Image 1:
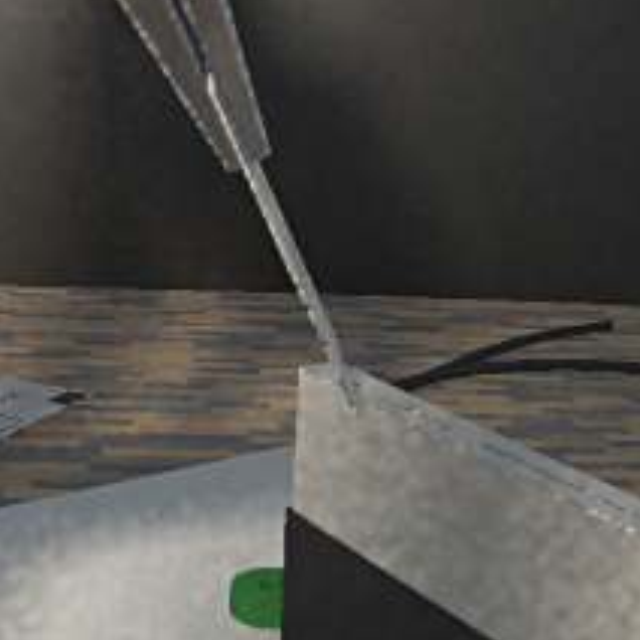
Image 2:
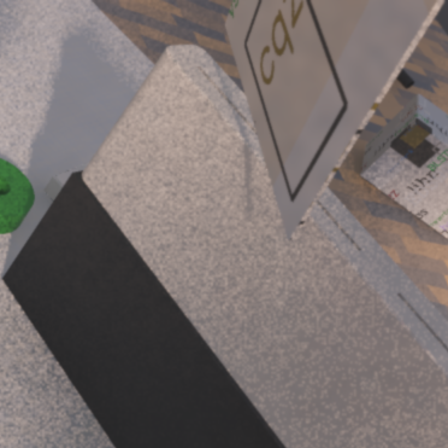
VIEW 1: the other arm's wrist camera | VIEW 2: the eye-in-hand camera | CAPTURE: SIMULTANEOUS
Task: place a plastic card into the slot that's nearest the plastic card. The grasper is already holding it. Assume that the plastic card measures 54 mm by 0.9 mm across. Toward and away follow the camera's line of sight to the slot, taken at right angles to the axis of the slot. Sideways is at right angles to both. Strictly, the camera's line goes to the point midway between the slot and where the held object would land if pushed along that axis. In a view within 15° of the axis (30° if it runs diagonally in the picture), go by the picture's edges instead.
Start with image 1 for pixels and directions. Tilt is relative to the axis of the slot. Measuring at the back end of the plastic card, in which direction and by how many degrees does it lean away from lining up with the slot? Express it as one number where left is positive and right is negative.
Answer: +24°
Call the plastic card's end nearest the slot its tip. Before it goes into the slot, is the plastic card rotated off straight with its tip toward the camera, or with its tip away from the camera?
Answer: It's rotated with its tip away from the camera.
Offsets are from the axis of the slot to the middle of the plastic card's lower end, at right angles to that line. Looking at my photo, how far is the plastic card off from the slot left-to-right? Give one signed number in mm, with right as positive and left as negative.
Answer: -10.3 mm
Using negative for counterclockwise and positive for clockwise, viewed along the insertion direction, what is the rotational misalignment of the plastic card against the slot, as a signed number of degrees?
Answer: +27°
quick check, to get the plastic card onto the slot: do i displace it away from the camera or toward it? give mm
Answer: away from the camera, 2.8 mm
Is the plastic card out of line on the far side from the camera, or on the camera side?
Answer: On the camera side, 2.8 mm.
